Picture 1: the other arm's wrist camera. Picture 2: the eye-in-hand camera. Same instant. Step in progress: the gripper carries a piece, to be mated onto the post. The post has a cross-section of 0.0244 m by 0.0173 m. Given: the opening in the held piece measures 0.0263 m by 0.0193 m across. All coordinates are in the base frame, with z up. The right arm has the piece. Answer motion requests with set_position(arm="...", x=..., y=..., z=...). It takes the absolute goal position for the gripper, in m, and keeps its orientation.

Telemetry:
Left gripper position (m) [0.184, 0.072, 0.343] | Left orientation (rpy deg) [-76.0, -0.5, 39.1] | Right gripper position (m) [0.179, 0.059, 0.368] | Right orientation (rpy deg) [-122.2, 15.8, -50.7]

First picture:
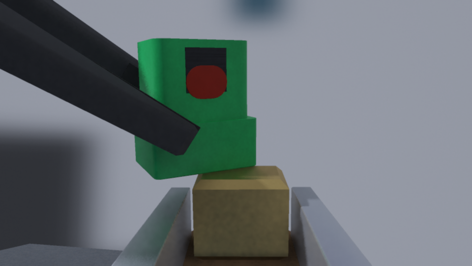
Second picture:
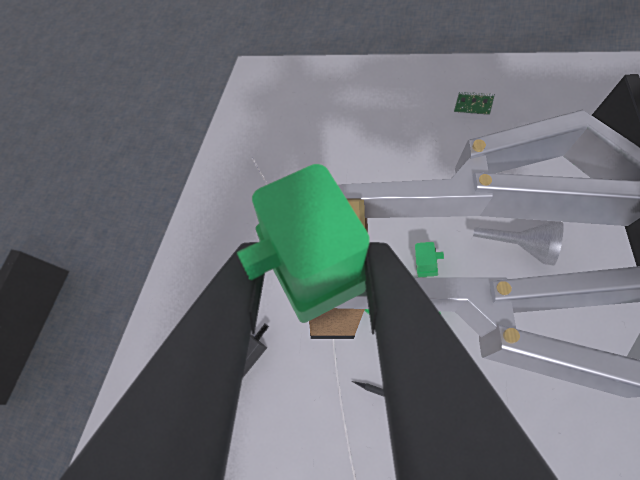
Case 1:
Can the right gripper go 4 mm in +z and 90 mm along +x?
set_position(arm="right", x=0.269, y=0.059, z=0.372)
